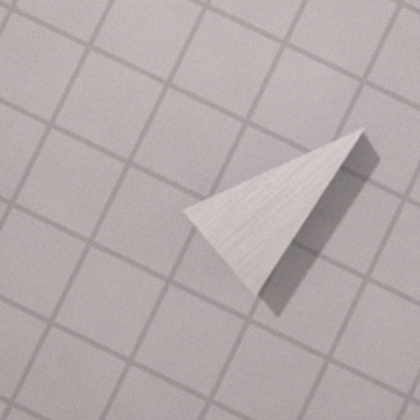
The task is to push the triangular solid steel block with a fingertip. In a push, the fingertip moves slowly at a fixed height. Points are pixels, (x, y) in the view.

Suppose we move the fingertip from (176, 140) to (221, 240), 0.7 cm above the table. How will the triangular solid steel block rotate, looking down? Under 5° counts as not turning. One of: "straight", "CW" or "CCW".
CCW

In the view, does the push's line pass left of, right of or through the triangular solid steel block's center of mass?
Left of it

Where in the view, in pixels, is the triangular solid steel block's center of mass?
(269, 208)
